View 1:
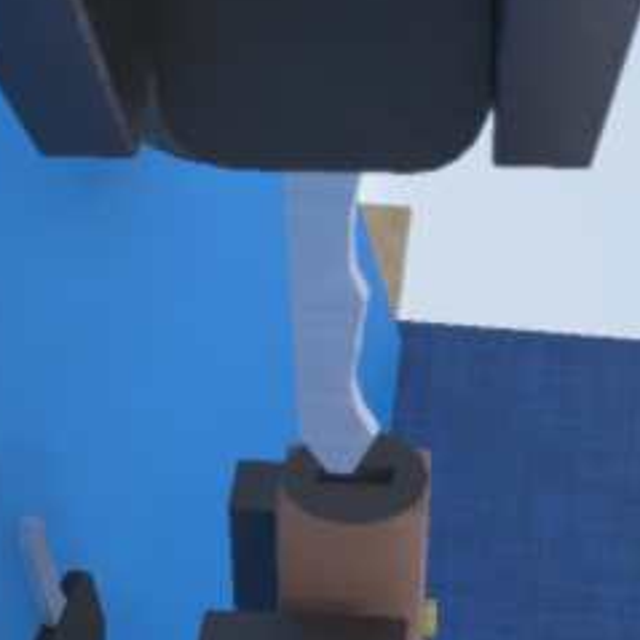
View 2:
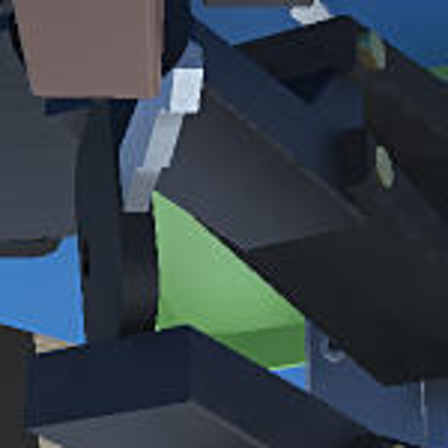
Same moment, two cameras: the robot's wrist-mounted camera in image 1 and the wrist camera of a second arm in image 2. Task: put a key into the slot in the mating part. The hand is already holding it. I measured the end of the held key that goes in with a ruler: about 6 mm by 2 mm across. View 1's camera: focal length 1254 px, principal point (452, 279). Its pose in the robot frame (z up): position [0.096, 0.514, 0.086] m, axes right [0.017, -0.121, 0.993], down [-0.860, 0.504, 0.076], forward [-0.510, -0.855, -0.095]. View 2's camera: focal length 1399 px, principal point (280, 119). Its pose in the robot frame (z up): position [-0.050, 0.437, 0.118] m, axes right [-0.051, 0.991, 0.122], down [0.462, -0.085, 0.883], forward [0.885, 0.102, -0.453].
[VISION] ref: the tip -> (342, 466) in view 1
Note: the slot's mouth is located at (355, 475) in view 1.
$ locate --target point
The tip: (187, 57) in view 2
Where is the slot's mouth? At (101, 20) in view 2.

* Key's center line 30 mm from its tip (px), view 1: (324, 71)
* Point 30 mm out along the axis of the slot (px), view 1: (361, 141)
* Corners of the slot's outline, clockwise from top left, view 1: (318, 464), (394, 467), (393, 485), (315, 482)
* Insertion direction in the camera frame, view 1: [-0.05, 0.86, 0.51]
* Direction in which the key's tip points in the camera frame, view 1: [0.01, 0.95, 0.32]
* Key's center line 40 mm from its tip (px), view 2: (104, 251)
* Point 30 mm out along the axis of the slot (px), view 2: (124, 217)
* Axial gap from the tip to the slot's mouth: 5.5 mm
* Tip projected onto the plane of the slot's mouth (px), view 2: (187, 13)
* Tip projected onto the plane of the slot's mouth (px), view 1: (341, 521)
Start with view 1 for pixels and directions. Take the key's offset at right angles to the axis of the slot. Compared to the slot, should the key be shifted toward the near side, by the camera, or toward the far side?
Toward the far side, 5.6 mm.
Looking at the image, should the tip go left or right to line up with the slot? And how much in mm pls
Right, 1.0 mm
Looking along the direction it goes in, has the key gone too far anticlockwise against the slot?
No
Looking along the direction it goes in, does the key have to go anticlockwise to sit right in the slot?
Yes
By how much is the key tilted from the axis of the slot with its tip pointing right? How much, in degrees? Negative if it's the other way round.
3
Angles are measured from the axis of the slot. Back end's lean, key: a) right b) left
b
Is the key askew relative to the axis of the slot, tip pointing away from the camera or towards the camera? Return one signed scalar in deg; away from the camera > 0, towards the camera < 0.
-12
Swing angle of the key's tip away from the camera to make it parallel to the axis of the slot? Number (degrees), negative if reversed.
12
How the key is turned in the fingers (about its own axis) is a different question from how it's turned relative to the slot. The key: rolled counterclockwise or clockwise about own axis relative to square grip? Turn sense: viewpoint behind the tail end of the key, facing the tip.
Clockwise
